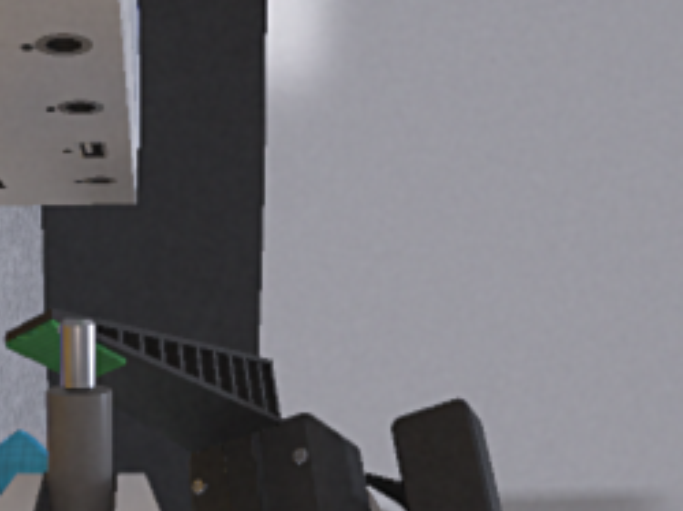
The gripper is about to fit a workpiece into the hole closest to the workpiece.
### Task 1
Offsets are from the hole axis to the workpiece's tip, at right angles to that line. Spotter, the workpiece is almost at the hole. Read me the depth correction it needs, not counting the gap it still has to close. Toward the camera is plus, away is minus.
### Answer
+3.9 mm

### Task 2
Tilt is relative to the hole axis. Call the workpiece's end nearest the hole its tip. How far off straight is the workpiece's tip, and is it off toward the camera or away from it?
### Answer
8.1°, toward the camera

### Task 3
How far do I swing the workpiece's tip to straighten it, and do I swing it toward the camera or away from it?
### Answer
8.1°, away from the camera

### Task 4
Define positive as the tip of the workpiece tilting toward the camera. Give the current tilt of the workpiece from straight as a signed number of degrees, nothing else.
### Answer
8.1

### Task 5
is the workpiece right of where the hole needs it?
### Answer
yes
